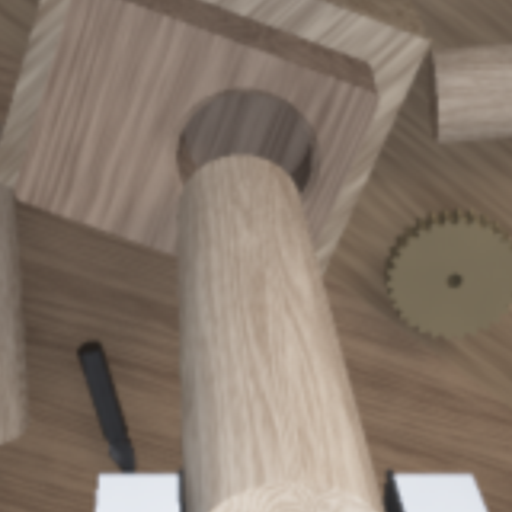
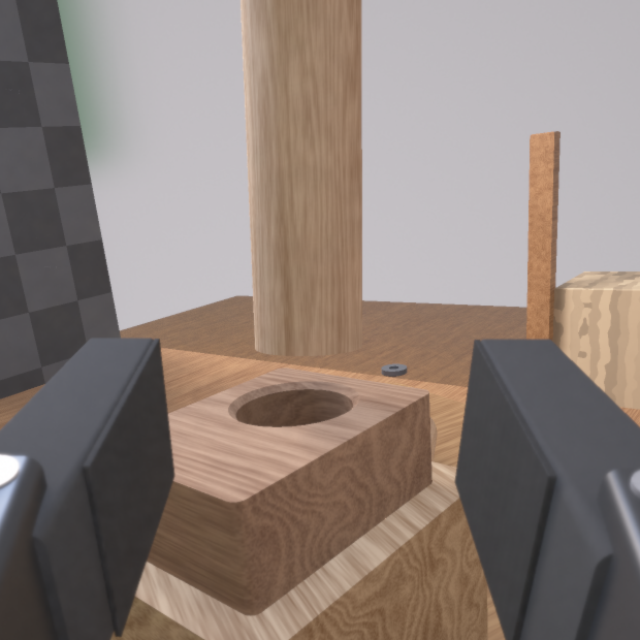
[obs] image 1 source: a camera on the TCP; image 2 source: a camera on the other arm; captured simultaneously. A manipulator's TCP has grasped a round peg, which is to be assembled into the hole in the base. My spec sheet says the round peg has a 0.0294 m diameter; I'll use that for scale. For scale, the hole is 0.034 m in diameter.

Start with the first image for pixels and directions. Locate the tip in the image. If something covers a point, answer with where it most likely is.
(239, 213)

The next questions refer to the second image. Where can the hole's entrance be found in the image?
(293, 402)

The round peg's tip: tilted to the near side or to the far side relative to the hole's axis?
near side

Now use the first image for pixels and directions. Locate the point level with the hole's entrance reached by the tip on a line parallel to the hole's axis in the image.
(242, 186)

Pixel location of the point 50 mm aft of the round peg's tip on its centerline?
(254, 322)

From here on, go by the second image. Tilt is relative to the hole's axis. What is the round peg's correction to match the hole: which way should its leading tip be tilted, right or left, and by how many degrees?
Right, 4.1 degrees

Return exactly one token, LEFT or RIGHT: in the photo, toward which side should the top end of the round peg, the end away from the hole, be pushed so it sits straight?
LEFT

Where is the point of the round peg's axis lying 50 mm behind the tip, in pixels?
(304, 154)

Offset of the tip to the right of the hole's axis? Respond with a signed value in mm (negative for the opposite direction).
5.8

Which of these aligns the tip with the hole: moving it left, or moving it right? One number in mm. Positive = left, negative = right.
5.8

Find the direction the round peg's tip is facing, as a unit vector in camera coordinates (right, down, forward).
[0.04, 0.97, 0.24]

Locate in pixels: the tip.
(308, 346)

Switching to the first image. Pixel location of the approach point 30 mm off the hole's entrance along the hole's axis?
(238, 210)

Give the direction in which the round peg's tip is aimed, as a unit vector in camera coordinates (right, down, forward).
[-0.02, -0.46, 0.89]

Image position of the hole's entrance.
(243, 162)

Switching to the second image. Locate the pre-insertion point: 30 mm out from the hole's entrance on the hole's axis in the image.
(282, 299)

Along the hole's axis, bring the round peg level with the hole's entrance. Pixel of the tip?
(313, 403)

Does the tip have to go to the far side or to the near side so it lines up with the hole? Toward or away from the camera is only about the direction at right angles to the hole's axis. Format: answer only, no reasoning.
far side

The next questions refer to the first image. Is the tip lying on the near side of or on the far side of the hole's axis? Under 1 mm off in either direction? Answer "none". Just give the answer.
far side

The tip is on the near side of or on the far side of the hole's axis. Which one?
far side

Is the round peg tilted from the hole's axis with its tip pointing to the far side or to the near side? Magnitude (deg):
near side, 1.3°
